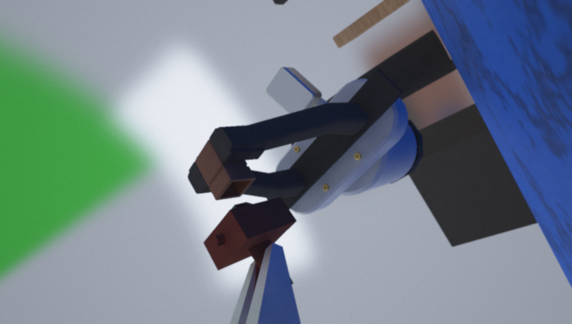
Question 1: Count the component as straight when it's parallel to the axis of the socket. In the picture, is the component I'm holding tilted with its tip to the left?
Yes
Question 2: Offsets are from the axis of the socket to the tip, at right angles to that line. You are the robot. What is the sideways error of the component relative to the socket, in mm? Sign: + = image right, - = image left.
-4 mm
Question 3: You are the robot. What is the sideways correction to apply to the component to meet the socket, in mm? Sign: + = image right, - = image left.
+4 mm
